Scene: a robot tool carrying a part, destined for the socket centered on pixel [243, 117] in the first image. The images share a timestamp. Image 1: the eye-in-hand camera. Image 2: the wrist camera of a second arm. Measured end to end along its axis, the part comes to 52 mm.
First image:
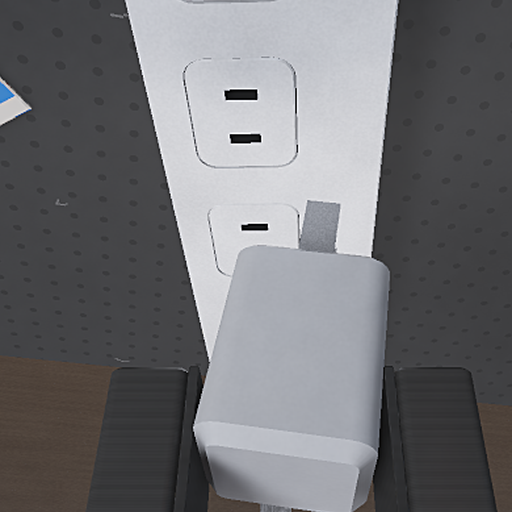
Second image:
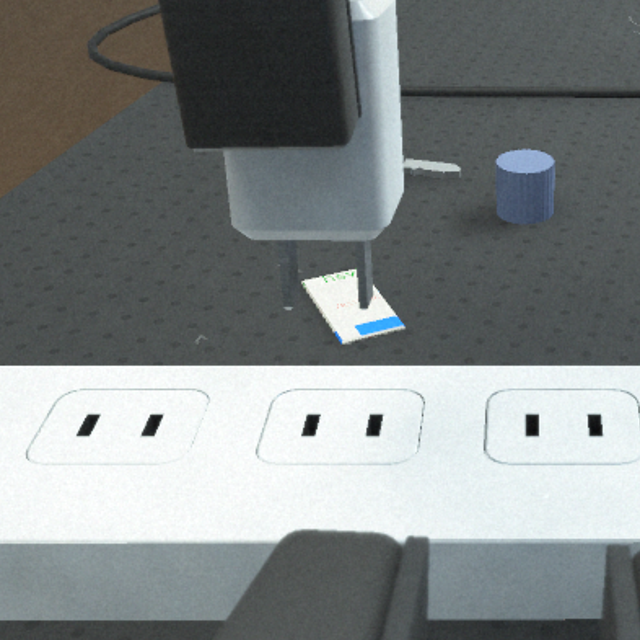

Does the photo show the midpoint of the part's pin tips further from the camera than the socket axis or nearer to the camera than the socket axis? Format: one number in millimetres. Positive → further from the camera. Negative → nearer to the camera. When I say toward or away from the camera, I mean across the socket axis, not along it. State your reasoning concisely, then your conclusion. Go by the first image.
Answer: The first image: tip at [322, 226], socket at [243, 117]
The second image: tip at [329, 303], socket at [342, 425]
Let g be the gap along the axis, d the offset away from the first image's camera, and s the offset to the right in the first image
s ≈ 17.5 mm
In the first image it looks 19.1 mm out along the axis: 0.61 g + 0.79 d - 0.07 s = 19.1
In the second image it looks -0.2 mm across the axis (right is positive): -0.97 d - 0.25 s = -0.2
Solving: g = 38.9 mm, d = -4.3 mm
So: -4.3
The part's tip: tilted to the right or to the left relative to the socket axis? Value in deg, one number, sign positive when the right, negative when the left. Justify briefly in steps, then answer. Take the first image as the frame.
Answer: Tip at [322, 226]
50 mm back along its center line: [283, 472]
If it were straight, that would be at [332, 474]
The difference has a component of 48.7 px to the left
At about 6.76 px/mm, that's 48.7 / 6.76 = 7.2 mm
Its rear end leans asin(7.2 / 50) = 8° that way, so its tip points to the right
So: 8
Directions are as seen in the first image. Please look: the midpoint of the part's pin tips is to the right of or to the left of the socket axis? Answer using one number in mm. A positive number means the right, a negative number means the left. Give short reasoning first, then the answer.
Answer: Tip at [322, 226], socket at [243, 117]
Gap along the axis ≈ 38.9 mm
Pushed straight in, it lands at [317, 104]
Its miss has a component of 74.2 px to the right
Scale that way ≈ 4.25 px/mm
Offset = 74.2 / 4.25 = 17.5 mm
So: 17.5
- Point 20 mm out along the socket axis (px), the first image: [239, 174]
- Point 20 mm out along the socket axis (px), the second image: [334, 340]
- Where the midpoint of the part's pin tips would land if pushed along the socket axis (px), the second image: [347, 481]
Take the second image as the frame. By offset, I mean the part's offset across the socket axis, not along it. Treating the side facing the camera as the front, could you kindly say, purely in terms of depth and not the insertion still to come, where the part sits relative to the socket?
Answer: In front of it
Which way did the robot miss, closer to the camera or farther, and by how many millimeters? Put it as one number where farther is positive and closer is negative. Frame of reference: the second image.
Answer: -18.0 mm
